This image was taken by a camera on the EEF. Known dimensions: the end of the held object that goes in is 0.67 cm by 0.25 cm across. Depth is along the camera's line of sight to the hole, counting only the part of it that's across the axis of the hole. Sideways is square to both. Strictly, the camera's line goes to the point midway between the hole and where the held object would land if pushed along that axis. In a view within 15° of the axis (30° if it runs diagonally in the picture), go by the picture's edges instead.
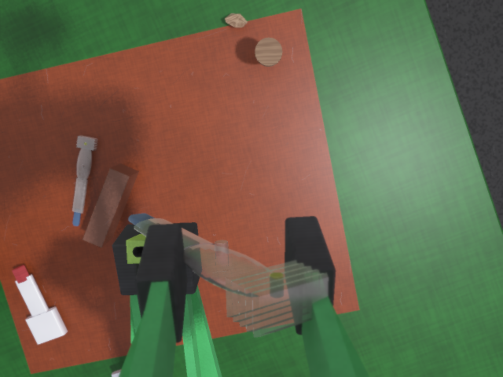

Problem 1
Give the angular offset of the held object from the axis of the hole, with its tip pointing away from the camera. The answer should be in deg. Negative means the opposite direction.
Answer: 32
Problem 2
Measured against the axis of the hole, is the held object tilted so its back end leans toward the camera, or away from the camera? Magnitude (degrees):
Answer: 32° toward
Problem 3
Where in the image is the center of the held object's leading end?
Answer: (136, 216)
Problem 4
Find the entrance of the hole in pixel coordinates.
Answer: (143, 251)
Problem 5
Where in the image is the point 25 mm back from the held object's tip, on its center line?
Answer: (164, 232)
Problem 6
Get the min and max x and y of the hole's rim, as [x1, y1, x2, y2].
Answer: [133, 246, 154, 256]
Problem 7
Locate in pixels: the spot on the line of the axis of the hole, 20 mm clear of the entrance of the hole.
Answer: (123, 263)
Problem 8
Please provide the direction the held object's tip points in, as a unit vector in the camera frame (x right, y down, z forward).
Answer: [-0.54, -0.14, 0.83]
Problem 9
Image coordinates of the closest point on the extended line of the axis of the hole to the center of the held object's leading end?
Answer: (141, 253)
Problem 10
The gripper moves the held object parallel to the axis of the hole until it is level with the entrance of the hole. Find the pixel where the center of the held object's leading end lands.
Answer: (138, 215)
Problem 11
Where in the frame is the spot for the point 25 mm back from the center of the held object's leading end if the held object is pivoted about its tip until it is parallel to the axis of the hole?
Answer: (107, 225)
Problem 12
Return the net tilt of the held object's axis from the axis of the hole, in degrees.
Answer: 37
